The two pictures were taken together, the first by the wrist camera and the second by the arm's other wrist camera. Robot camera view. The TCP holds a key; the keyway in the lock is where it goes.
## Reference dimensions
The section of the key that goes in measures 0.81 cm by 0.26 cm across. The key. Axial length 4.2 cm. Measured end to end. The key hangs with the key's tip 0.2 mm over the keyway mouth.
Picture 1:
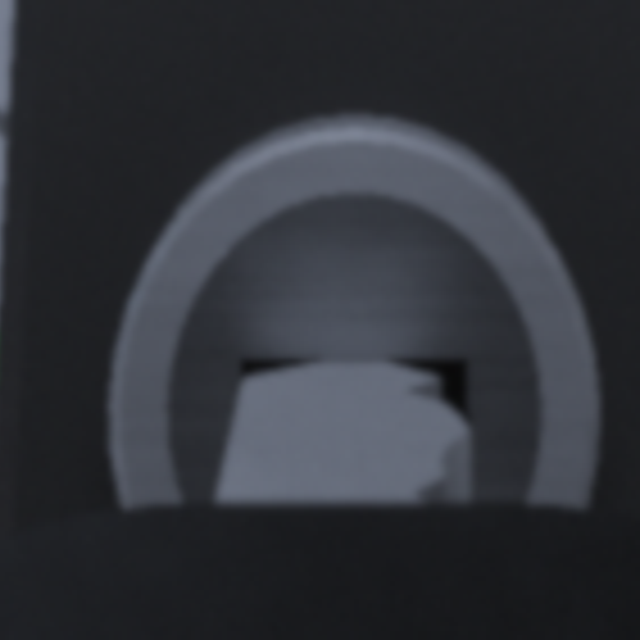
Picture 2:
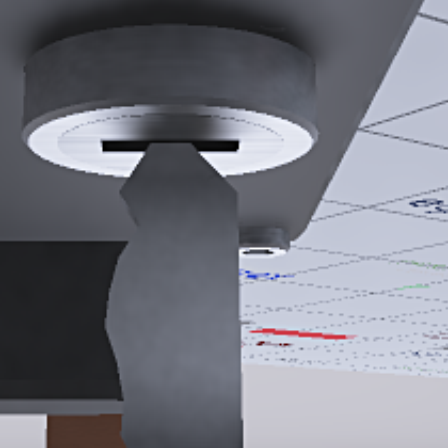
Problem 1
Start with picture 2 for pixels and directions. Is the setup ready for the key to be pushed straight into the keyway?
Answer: Yes. It's lined up and straight, so slide it straight in.
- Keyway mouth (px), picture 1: (354, 405)
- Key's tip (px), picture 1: (354, 401)
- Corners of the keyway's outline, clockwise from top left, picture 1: (241, 358), (467, 358), (469, 453), (239, 453)
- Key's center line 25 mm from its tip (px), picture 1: (354, 616)
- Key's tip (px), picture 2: (170, 148)
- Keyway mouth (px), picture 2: (170, 145)
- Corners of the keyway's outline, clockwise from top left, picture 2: (100, 139), (240, 139), (237, 151), (103, 151)
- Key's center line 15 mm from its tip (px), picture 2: (170, 406)
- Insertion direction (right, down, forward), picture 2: [0.00, -0.91, 0.41]
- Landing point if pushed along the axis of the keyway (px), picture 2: (170, 146)
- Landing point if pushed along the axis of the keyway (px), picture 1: (354, 400)
